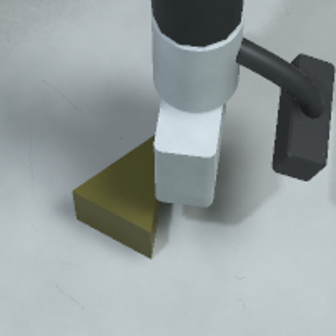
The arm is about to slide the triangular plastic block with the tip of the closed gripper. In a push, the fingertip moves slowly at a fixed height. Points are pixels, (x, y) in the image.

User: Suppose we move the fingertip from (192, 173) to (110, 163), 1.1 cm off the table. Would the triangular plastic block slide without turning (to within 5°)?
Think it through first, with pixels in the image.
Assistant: In the image, it goes mostly left.
The center of mass is at (131, 196). Projected to the push's height, it's at (131, 203).
The push's line passes above the center of mass.
Pushing left, above the center of mass, turns it counterclockwise.
Answer: No
